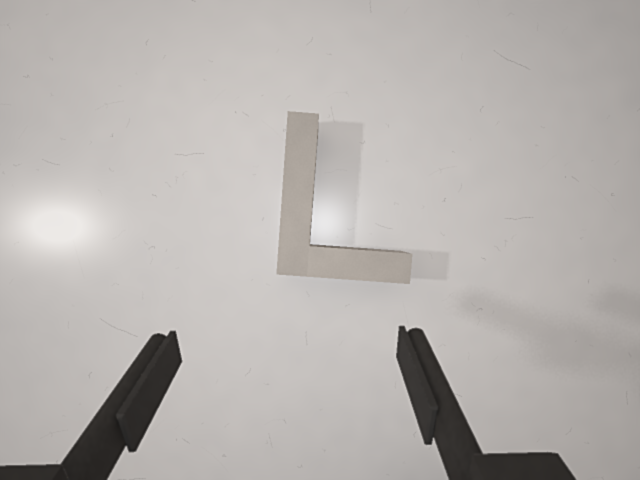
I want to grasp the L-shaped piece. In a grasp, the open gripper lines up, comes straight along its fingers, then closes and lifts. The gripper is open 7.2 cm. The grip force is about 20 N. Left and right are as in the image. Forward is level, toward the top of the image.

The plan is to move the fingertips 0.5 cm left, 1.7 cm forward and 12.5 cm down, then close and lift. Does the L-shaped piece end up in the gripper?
No

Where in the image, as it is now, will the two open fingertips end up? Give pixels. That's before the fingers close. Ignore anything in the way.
[245, 259] and [347, 257]

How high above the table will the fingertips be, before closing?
-0.4 cm

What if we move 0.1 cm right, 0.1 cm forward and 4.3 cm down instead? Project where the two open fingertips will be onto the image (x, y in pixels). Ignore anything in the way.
[219, 310] and [375, 307]

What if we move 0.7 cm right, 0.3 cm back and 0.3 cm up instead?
[198, 357] and [421, 352]
